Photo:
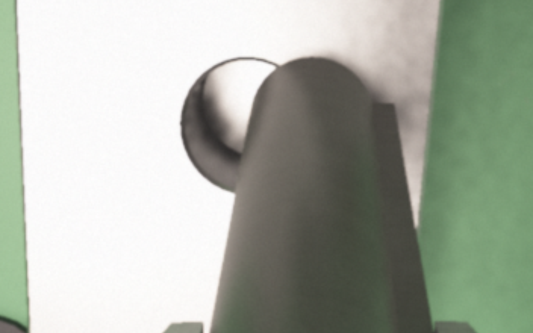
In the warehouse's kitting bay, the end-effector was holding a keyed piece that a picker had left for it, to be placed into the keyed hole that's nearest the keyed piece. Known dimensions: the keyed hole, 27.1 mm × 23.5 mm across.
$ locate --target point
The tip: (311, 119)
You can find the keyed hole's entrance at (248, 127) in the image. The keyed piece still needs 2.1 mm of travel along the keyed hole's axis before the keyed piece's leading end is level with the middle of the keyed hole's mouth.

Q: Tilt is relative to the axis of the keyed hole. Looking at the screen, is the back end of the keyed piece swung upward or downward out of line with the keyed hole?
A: downward

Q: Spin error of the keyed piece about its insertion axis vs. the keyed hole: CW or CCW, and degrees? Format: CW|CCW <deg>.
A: CCW 4
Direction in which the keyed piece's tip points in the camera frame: [0.00, -0.54, 0.84]
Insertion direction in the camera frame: [0.00, -0.39, 0.92]
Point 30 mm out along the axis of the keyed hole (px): (237, 158)
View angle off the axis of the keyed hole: 10°
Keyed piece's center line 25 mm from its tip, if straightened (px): (311, 142)
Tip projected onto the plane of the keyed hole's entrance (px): (311, 117)
